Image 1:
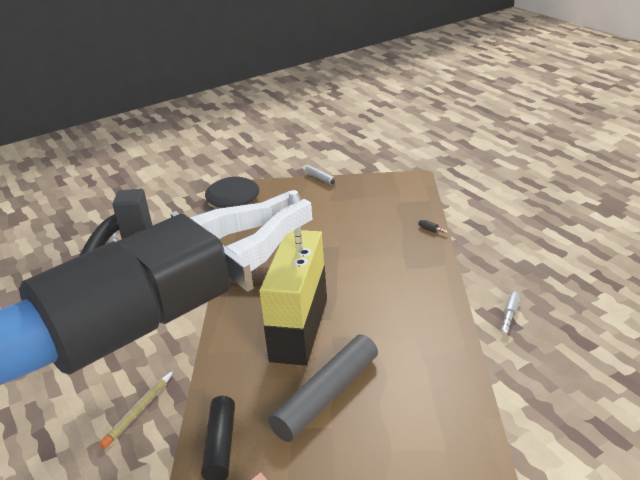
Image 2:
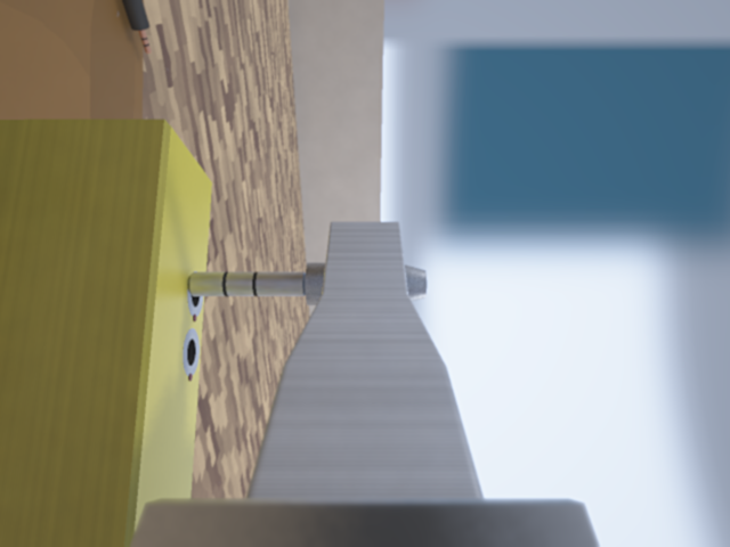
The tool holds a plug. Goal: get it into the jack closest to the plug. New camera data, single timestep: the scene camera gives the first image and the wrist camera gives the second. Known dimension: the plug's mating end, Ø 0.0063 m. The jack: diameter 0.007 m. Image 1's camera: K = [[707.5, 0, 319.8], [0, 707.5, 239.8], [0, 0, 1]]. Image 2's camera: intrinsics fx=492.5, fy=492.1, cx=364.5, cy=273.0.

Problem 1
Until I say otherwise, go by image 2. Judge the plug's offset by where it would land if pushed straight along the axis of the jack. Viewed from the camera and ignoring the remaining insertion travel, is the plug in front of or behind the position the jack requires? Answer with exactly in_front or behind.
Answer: in_front
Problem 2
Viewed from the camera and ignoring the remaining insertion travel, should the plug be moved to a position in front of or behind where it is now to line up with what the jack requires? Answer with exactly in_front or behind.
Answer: behind
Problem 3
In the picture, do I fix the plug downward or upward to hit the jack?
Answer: Fix it downward in the picture.
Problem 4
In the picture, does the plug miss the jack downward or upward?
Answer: It misses upward in the picture.
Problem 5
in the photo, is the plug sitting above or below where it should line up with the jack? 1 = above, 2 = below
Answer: 1
